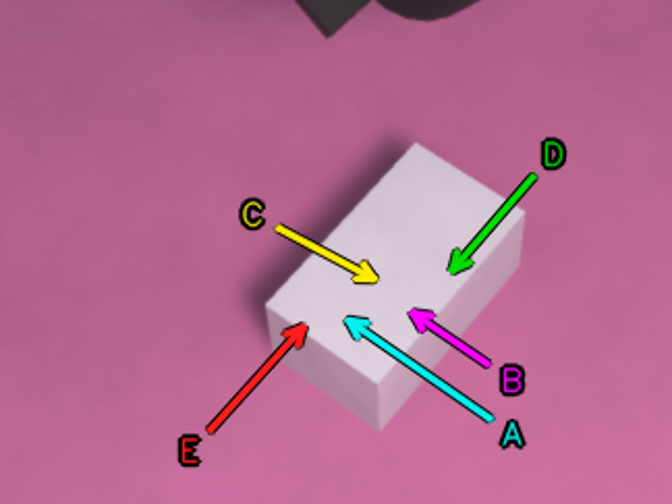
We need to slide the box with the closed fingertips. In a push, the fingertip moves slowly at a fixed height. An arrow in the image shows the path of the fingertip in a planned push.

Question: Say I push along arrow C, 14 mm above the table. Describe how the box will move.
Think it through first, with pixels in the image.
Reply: The push goes from (278, 228) to (374, 279).
In the image, it goes mostly right.
The center of mass is at (397, 284). Projected to the push's height, it's at (398, 291).
The push's line passes through the center of mass.
Pushing right, through the center of mass, slides it with almost no turn.
Answer: It slides along with almost no turn.
